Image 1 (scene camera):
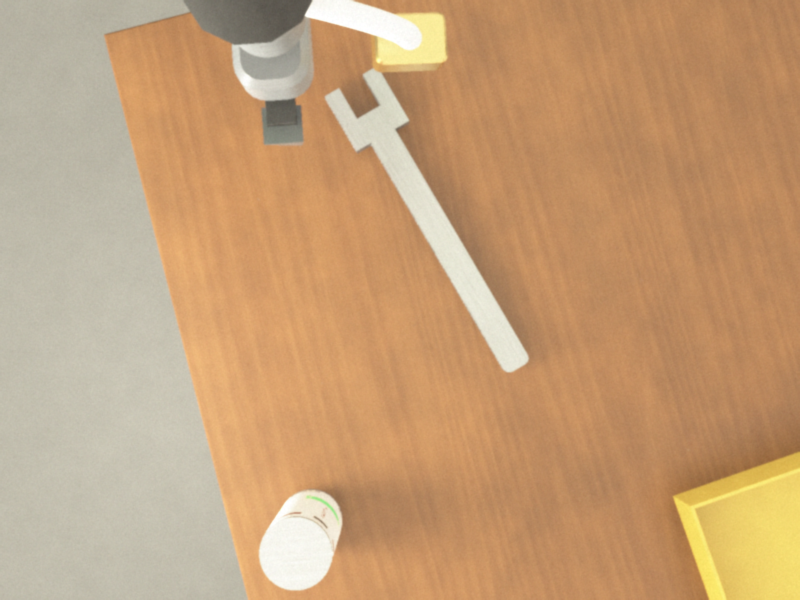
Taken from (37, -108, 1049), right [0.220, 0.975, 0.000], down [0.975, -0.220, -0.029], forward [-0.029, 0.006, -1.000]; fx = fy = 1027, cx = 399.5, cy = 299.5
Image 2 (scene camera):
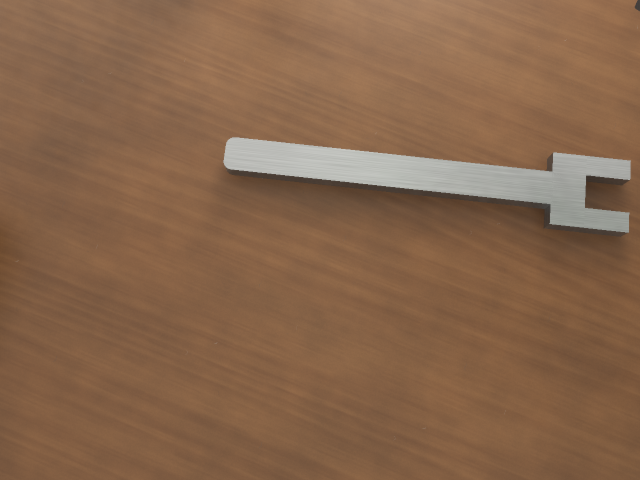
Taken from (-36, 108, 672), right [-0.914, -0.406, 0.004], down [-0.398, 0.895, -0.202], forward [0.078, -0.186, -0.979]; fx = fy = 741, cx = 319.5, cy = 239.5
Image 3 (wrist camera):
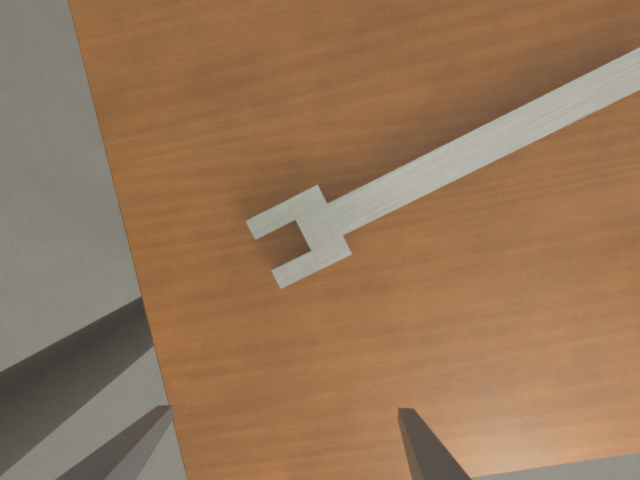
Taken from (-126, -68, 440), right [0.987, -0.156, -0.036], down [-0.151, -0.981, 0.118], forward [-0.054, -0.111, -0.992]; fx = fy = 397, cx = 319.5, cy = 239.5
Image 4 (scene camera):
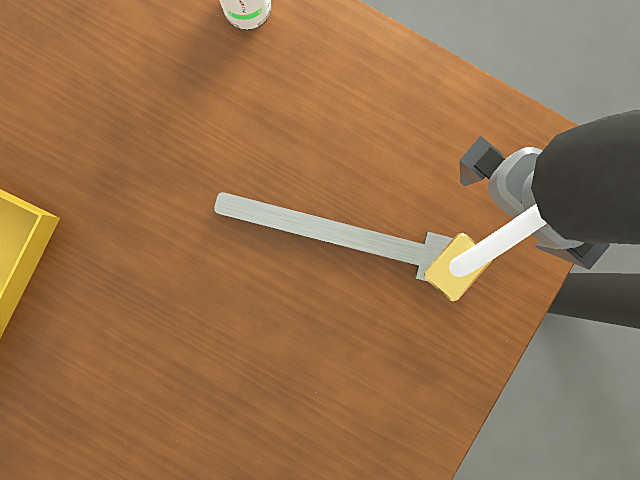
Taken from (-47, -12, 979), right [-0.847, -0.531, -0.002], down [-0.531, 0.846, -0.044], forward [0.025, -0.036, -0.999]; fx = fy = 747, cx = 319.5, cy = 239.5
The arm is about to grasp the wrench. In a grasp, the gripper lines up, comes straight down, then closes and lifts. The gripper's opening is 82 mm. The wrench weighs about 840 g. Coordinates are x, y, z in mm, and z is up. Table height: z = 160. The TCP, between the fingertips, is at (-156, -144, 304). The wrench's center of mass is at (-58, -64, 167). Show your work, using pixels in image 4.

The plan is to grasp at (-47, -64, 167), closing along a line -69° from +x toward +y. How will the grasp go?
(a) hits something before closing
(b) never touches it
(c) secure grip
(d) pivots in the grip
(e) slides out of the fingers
Open fingertips: (339, 269) and (353, 195)
Their height above the table: 7 mm
Way in: clear.
The fingers overlap it by 7 mm from their tips.
Width at the pads: 23 mm
Once gripped, the pads press on it head-on.
Weight: about 840 g
Center of mass: (354, 237), 10 mm horizontally from the middle of where it's gripped
The pads can hold that.
Answer: c
